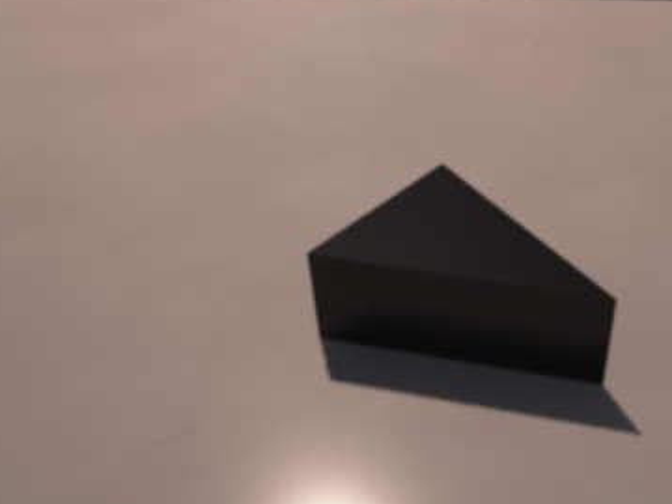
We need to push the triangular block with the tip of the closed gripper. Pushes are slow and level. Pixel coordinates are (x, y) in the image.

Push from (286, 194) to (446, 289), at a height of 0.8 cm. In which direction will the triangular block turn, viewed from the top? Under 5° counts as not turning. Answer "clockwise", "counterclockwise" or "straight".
straight
